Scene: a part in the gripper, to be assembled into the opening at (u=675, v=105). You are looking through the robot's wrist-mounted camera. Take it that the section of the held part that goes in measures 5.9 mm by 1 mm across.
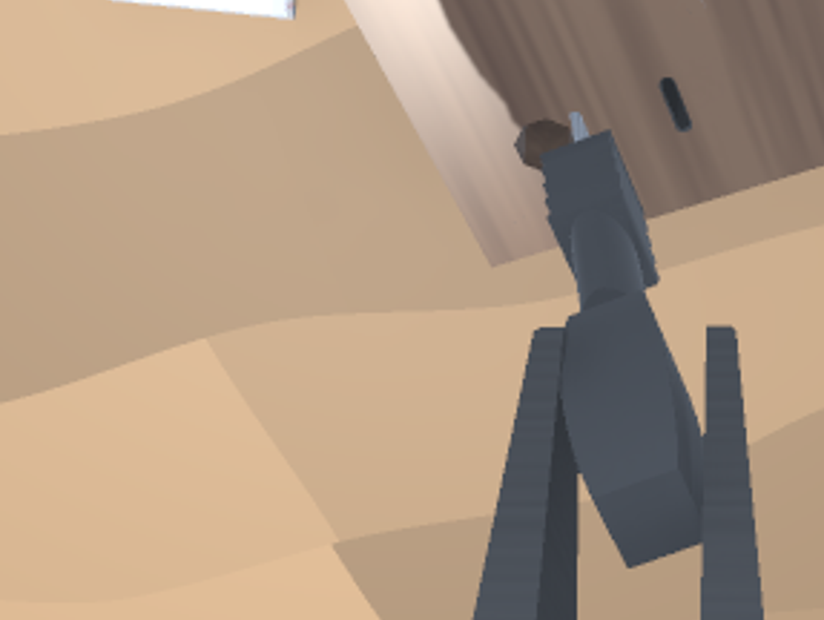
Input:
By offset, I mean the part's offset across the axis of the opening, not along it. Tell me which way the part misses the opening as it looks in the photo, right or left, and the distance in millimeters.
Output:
Left, 9.4 millimeters
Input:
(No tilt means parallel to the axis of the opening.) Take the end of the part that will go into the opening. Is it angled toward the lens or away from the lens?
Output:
Away from the lens
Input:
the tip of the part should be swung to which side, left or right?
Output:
right
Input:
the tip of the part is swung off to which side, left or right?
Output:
left
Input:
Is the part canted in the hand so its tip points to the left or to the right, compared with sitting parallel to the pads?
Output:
Left
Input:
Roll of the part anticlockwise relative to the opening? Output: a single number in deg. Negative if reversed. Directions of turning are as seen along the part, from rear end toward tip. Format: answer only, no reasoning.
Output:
-1
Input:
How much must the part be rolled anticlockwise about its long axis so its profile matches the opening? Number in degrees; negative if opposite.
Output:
1
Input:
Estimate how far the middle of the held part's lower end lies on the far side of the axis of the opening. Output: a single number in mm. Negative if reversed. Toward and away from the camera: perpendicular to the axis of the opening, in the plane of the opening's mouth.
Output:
-0.3
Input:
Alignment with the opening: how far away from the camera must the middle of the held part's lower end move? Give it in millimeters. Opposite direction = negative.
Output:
0.3
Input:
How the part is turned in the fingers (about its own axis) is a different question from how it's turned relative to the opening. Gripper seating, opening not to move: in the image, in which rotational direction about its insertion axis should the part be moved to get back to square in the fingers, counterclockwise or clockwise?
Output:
Clockwise
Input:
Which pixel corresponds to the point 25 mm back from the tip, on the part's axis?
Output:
(606, 262)
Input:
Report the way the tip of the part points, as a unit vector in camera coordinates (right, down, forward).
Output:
[-0.17, -0.58, 0.80]
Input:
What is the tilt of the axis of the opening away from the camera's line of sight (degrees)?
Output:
31
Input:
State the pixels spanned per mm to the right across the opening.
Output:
9.7
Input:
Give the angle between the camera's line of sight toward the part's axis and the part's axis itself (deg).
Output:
26
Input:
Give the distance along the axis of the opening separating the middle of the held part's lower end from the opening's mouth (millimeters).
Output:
5.4
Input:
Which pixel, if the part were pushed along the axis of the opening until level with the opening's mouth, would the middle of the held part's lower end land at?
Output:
(584, 104)
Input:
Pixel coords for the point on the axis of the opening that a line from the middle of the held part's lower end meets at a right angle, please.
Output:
(677, 133)
